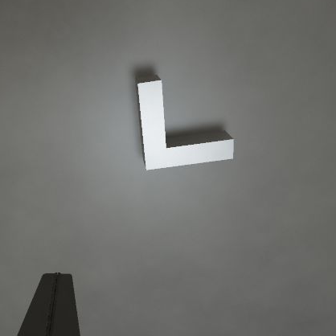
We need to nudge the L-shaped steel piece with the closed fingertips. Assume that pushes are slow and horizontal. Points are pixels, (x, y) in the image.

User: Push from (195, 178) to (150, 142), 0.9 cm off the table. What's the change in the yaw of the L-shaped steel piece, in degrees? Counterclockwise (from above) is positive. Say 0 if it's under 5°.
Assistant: -16
